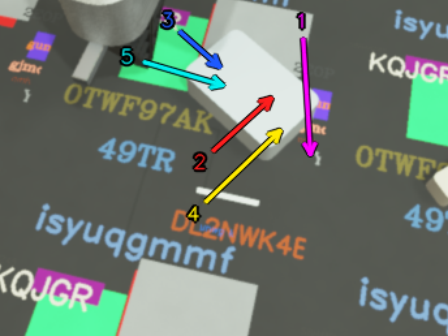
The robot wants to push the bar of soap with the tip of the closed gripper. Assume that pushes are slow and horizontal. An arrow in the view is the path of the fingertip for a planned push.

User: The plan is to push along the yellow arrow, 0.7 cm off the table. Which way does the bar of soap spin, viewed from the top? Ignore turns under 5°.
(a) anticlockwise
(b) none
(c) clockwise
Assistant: a
